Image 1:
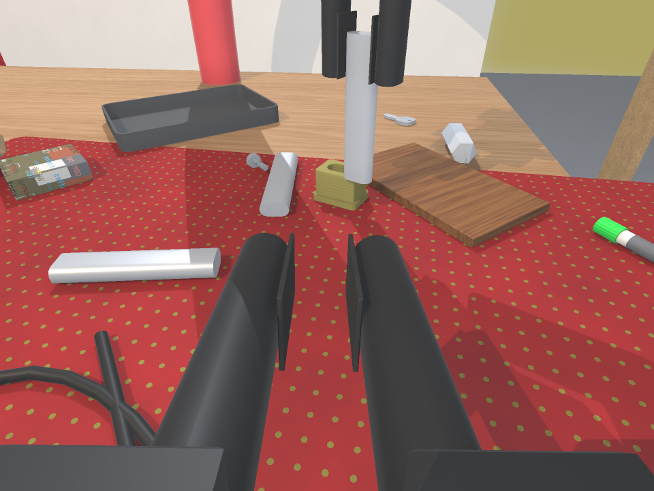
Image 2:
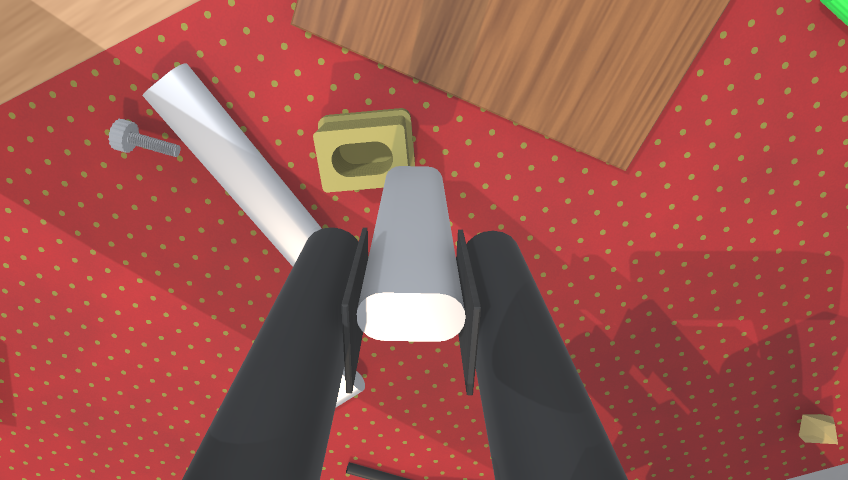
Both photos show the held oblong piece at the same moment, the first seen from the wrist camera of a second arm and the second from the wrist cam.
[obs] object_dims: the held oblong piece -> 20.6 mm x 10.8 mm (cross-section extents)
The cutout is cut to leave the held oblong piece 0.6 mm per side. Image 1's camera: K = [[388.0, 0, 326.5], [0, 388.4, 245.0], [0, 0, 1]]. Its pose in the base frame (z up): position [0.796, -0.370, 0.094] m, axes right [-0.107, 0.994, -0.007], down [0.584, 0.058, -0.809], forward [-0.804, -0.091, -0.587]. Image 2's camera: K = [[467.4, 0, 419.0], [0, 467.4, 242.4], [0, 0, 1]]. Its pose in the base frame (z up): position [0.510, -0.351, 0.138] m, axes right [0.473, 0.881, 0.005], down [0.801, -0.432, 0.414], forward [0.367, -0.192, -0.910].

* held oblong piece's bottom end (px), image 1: (357, 178)
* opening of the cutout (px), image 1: (341, 168)
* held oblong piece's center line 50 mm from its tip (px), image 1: (360, 103)
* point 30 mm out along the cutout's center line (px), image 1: (342, 127)
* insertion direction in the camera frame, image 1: [0.01, 0.81, 0.59]
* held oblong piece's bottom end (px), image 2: (414, 180)
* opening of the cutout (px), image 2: (362, 159)
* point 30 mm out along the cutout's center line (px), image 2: (351, 185)
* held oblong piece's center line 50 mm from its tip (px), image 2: (412, 236)
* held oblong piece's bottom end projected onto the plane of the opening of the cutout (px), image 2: (414, 180)
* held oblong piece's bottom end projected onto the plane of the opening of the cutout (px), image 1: (357, 178)
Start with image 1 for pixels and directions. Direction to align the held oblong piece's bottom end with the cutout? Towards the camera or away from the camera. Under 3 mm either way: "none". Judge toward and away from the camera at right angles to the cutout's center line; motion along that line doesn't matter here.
away
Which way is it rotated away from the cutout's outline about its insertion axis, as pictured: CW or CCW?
CW
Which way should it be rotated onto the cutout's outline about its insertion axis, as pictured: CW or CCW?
CCW
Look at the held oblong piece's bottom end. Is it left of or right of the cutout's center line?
right
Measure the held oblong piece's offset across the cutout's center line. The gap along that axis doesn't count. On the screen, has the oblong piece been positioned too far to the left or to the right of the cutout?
It has been positioned too far to the right.
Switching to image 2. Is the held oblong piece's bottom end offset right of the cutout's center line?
yes
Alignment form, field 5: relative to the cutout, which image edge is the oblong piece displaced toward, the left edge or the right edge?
Right edge
